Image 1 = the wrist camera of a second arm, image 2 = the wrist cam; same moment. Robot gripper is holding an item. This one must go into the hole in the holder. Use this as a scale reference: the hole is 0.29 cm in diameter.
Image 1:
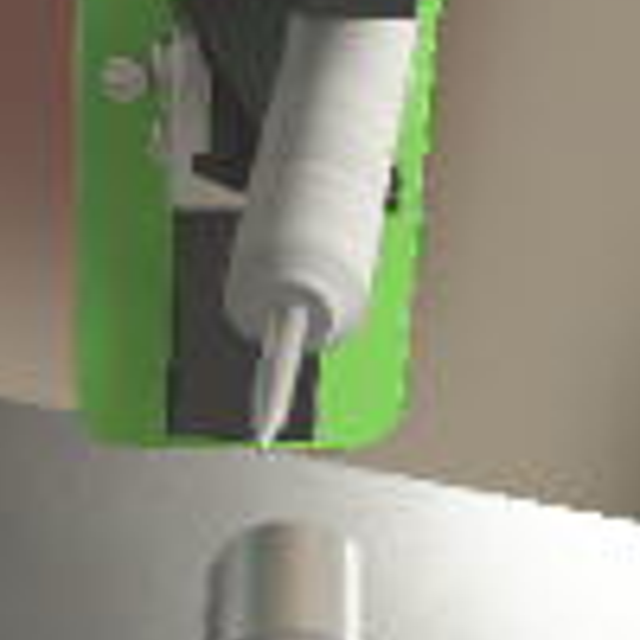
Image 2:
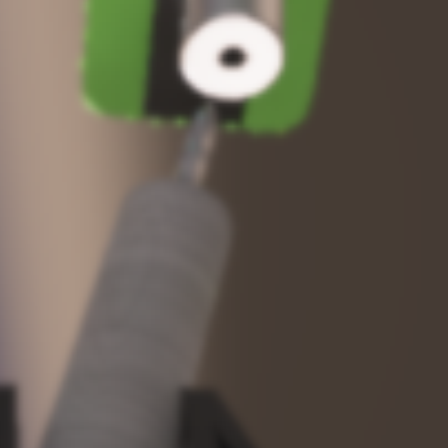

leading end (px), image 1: [259, 451]
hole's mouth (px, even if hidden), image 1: [290, 583]
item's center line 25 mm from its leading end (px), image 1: [310, 224]
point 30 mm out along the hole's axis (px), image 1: [294, 335]
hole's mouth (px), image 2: [232, 57]
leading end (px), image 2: [211, 102]
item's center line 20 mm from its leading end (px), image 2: [166, 252]
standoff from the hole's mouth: 11 mm
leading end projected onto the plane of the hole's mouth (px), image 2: [213, 37]
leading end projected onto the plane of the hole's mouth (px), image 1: [255, 552]
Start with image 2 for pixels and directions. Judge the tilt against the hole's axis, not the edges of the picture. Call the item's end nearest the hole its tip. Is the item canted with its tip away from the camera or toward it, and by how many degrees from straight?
Tip toward the camera, 6°
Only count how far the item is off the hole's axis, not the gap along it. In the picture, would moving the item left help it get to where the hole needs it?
No
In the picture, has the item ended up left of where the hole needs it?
Yes
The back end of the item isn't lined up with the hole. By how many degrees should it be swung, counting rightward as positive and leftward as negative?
+9°
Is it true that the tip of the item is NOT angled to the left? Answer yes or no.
yes
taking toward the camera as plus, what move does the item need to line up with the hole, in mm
-2 mm
